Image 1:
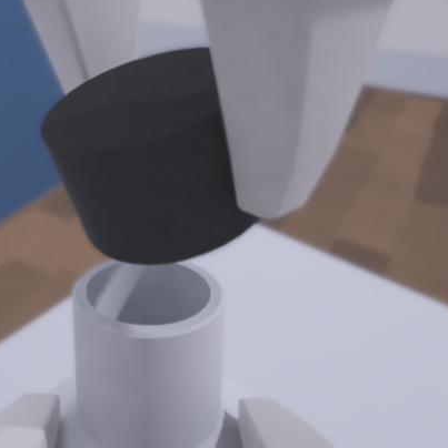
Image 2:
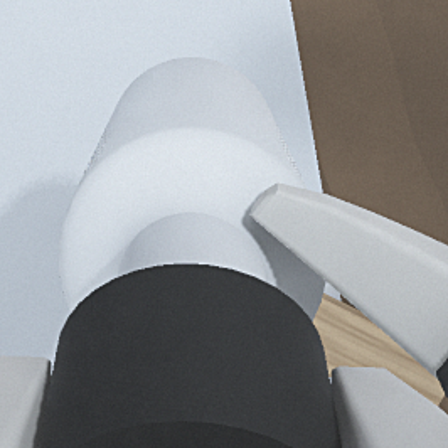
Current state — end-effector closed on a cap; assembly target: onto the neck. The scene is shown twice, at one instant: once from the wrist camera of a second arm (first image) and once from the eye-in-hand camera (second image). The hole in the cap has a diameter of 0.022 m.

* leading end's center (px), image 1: [177, 196]
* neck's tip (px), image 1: [147, 288]
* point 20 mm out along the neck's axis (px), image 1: [147, 145]
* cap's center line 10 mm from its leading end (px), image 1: [155, 134]
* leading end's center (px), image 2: [189, 363]
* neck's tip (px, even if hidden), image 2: [191, 352]
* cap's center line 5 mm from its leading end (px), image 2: [189, 410]
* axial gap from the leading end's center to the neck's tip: 12.0 mm
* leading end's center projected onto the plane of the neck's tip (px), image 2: [190, 307]
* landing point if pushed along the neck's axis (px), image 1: [176, 276]
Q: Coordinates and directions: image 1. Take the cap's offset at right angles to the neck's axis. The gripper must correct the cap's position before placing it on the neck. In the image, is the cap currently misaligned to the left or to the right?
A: To the right
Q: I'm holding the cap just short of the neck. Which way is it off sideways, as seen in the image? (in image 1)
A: Right.
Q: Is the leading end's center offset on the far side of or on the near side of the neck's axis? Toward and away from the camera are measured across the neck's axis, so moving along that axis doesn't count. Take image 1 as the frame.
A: far side
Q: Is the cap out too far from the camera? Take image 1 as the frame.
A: Yes
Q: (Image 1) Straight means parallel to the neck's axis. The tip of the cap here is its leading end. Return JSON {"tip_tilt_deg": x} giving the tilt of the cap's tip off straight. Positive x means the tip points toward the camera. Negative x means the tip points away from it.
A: {"tip_tilt_deg": -14}
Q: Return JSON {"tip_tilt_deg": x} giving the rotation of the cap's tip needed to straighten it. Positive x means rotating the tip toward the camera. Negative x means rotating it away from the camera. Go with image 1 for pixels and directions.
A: {"tip_tilt_deg": 14}
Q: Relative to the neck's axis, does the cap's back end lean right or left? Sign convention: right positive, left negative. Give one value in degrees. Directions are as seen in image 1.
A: -17
